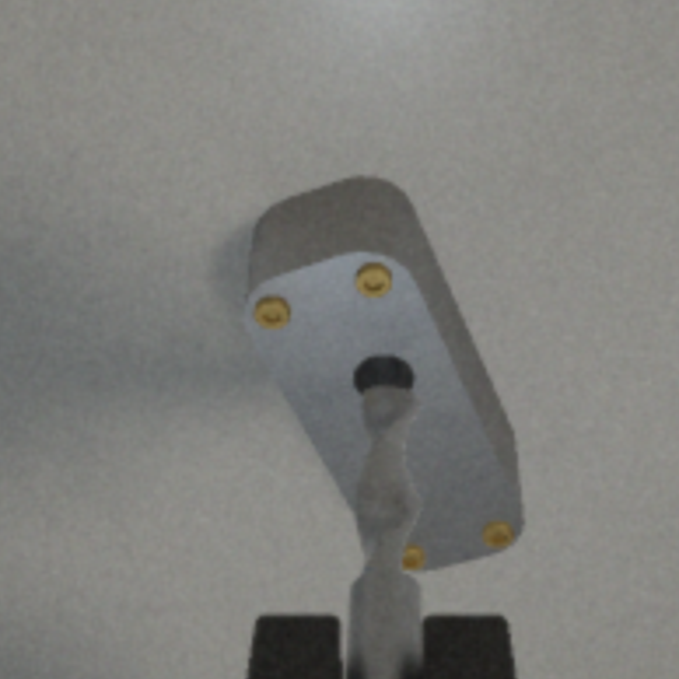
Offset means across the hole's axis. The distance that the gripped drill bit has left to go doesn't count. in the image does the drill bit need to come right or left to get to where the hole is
left

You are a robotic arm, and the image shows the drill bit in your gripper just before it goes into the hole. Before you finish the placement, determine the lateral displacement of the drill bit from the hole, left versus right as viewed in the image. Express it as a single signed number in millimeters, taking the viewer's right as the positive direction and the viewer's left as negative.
+1.4 mm

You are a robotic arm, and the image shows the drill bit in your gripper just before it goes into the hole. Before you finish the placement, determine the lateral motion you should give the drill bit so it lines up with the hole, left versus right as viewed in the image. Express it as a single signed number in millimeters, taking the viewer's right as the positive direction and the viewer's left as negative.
-1.4 mm

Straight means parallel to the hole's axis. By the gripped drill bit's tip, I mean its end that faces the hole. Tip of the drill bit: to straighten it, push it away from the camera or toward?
Toward

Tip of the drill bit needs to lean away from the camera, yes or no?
No

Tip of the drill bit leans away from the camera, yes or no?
Yes

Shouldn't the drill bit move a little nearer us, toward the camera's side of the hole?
No

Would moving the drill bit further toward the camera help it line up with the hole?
No
